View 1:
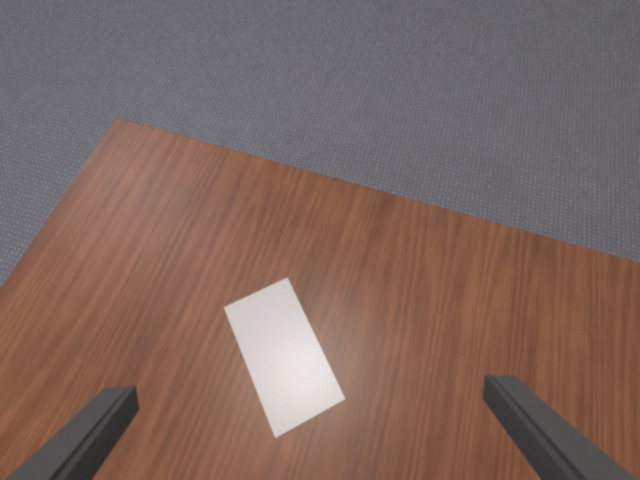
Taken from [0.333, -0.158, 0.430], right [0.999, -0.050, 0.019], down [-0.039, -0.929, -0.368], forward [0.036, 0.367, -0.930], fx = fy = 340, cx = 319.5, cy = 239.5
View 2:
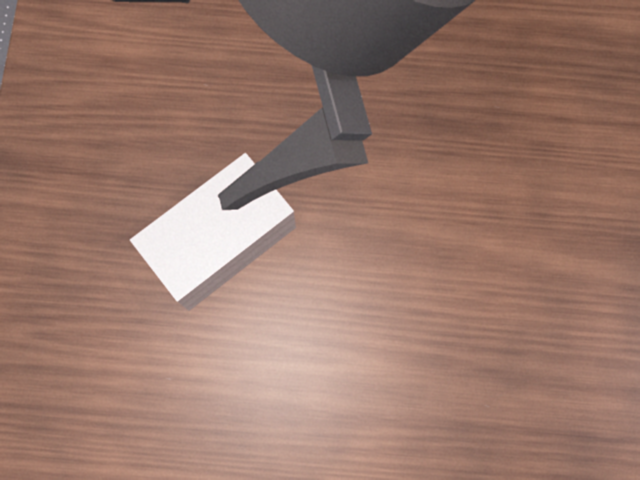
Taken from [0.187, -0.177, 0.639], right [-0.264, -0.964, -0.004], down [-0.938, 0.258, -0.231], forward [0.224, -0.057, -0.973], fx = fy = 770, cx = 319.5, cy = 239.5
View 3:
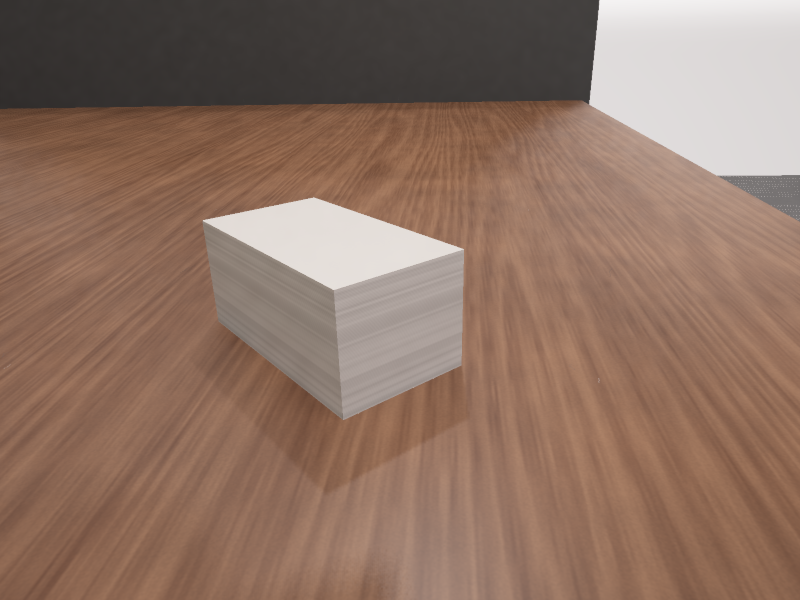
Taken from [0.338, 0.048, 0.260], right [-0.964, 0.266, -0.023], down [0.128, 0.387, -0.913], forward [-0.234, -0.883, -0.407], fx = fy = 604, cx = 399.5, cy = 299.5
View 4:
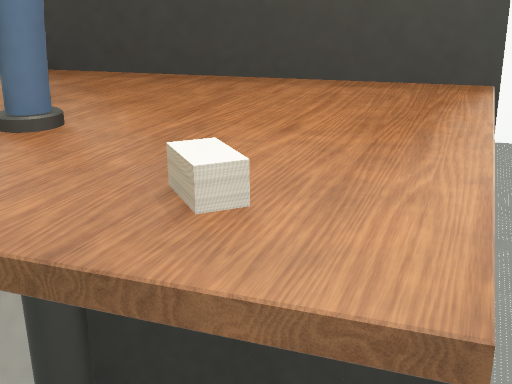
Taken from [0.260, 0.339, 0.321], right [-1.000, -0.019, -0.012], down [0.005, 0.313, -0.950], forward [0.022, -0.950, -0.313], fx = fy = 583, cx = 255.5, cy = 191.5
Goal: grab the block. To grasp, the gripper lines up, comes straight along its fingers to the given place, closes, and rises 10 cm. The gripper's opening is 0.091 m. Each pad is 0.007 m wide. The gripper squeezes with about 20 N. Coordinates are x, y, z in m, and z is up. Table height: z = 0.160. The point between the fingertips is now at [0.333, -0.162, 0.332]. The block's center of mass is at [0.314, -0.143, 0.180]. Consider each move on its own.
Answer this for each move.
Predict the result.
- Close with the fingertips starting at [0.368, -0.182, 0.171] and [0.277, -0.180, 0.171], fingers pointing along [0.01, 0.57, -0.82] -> A finger catches its edge, and pushes it aside.
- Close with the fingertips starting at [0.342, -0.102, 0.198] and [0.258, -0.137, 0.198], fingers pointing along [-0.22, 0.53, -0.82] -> It's held firmly, and lifts cleanly.
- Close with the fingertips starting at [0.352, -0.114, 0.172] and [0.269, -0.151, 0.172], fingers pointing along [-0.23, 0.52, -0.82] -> It's held firmly, and lifts cleanly.
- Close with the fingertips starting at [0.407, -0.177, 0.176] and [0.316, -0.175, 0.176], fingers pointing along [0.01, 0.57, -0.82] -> A finger hits the block on the way in.
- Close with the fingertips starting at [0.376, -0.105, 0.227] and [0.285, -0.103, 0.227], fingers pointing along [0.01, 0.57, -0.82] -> The fingers miss it, and close on air.
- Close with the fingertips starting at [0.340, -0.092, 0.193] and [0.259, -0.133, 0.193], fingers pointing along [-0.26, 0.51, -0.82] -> It's held firmly, and lifts cleanly.
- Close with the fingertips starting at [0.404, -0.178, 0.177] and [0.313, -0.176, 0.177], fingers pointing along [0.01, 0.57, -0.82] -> A finger hits the block on the way in.
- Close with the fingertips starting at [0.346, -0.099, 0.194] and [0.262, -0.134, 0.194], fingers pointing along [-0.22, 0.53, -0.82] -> It's held firmly, and lifts cleanly.
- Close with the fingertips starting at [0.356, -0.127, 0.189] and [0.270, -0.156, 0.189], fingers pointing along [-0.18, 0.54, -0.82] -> It's held firmly, and lifts cleanly.
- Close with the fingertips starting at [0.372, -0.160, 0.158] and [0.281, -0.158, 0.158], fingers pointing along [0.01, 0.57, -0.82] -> A finger hits the table on the way in.
